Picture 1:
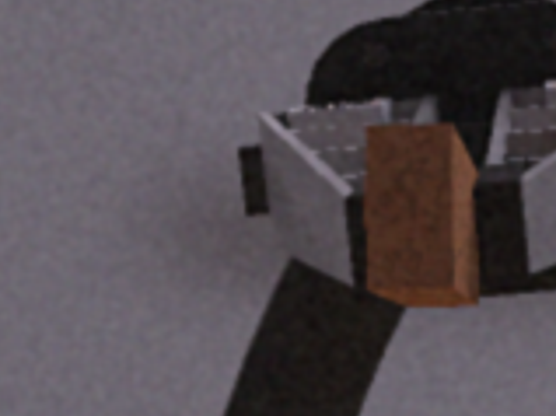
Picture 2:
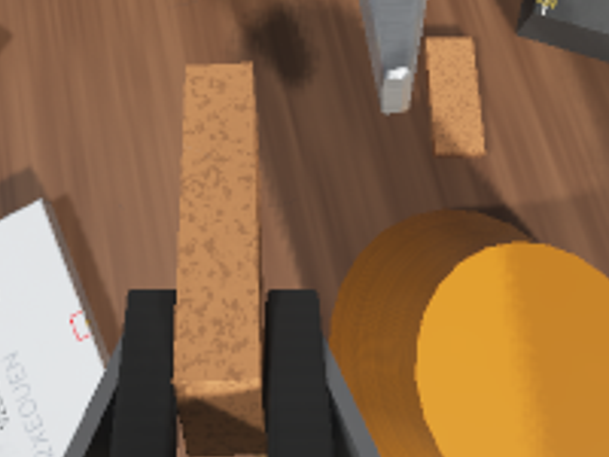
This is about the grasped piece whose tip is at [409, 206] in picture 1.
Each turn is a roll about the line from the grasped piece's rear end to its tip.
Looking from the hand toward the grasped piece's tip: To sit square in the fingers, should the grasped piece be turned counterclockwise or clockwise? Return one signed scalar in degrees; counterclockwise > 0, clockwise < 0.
-4

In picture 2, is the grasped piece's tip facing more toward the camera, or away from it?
Away

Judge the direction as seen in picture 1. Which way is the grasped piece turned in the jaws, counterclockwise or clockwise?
Clockwise

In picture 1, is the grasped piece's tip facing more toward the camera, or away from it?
Toward
